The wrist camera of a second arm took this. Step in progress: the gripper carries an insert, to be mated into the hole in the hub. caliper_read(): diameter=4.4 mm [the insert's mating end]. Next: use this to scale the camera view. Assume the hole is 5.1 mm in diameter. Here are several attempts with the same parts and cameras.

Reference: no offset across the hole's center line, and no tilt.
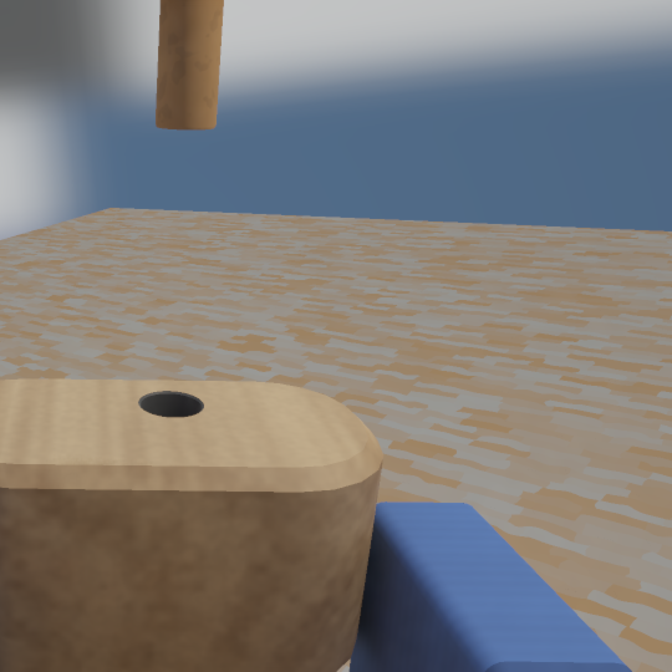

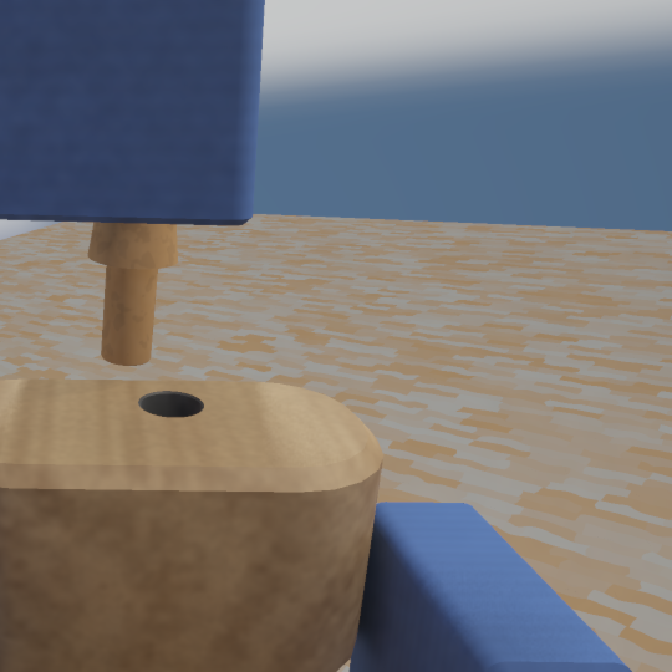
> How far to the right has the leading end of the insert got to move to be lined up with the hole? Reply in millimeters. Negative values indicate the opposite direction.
4.0
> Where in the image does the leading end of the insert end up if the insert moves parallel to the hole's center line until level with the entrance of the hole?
(125, 375)

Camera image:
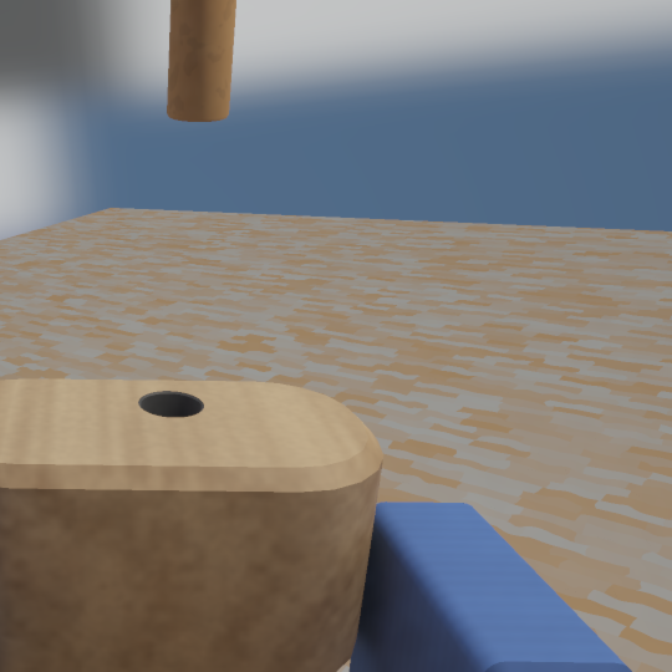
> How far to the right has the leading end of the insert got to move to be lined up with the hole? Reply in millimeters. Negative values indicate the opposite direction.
-0.8
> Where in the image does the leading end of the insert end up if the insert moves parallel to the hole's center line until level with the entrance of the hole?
(181, 408)

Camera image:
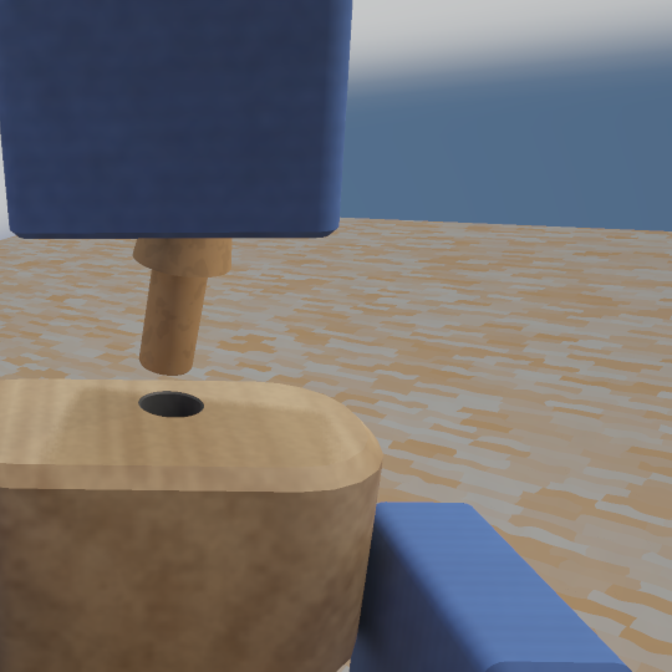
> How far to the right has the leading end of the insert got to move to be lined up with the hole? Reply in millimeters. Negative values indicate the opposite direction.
0.6
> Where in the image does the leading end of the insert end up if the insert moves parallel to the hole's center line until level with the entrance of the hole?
(163, 397)

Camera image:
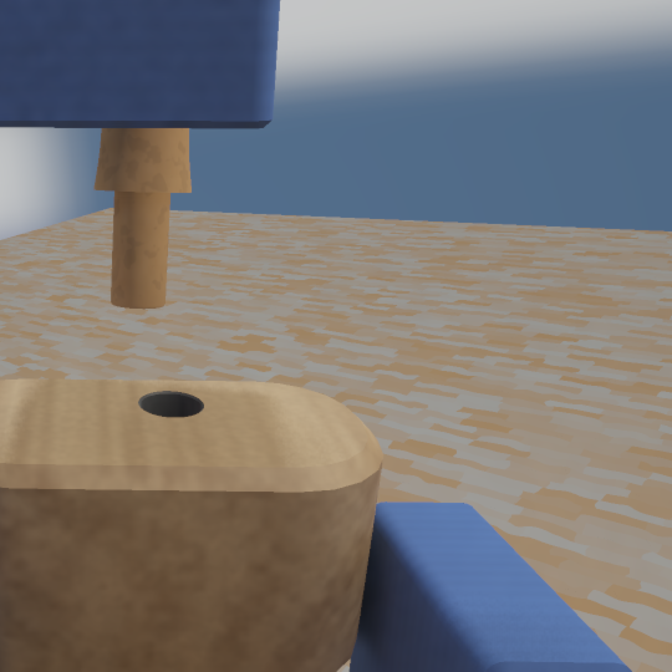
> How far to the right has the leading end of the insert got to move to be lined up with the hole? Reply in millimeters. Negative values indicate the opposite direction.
3.1
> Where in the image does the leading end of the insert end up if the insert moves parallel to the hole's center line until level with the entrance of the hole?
(134, 395)

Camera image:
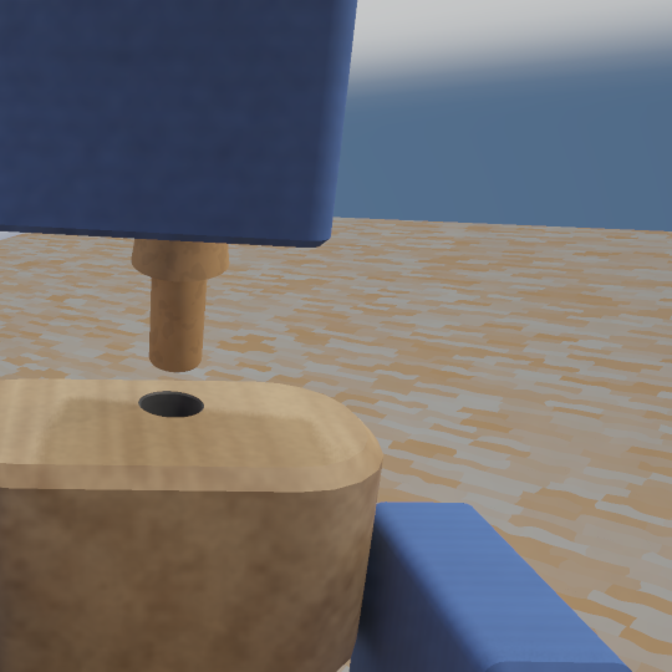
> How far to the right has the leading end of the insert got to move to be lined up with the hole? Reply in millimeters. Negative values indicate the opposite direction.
-0.1
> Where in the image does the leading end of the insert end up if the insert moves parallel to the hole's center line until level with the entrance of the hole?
(173, 390)

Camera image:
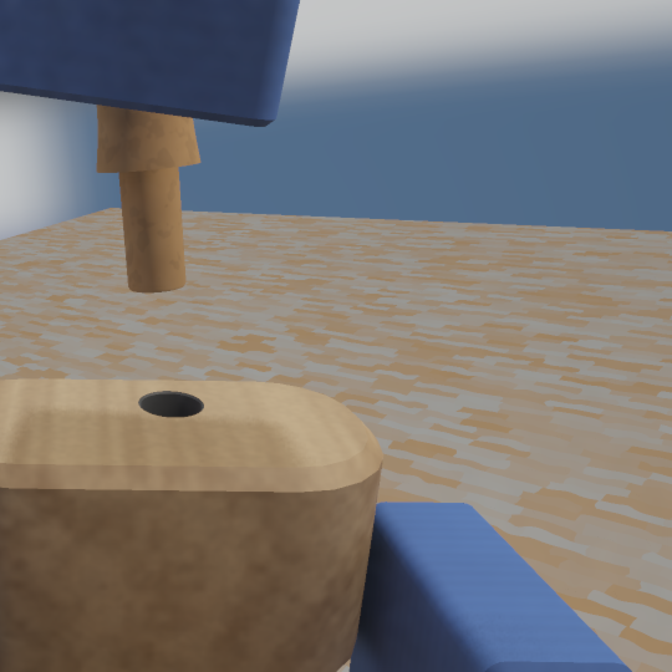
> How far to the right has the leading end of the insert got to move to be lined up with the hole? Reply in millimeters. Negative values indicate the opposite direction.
1.5
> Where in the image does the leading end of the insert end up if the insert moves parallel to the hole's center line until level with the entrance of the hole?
(151, 410)

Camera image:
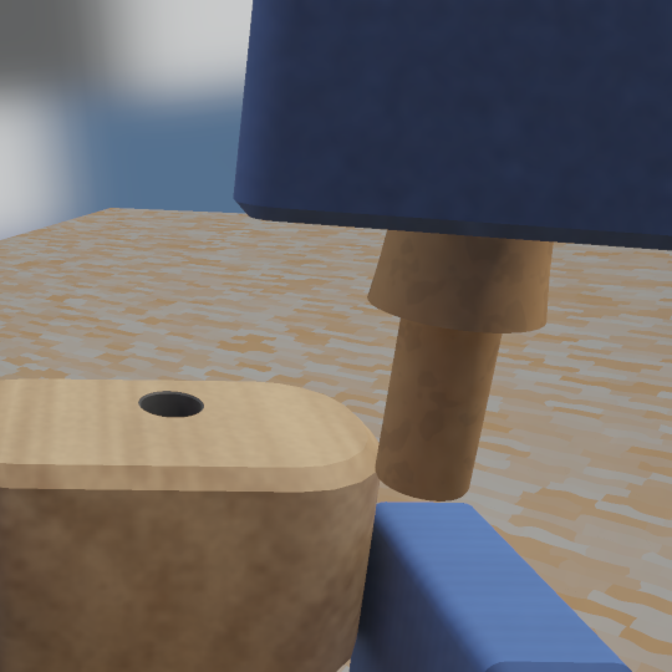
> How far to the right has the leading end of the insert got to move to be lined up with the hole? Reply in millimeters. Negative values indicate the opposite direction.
-15.5
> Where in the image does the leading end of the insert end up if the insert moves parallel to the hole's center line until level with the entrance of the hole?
(400, 599)
